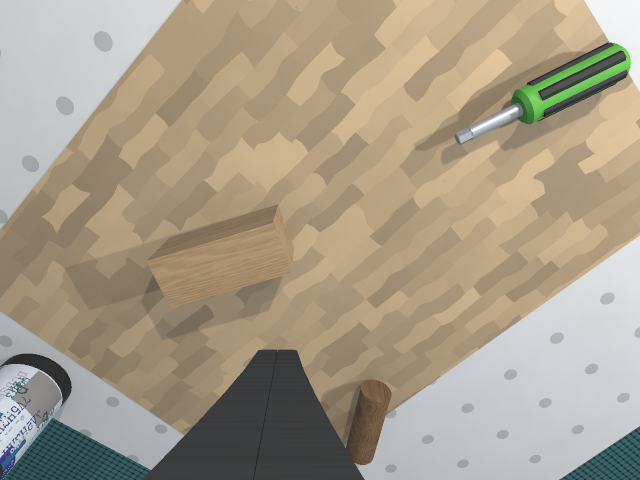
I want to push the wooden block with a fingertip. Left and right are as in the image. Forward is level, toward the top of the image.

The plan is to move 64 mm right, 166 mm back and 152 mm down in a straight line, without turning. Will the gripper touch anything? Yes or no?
No
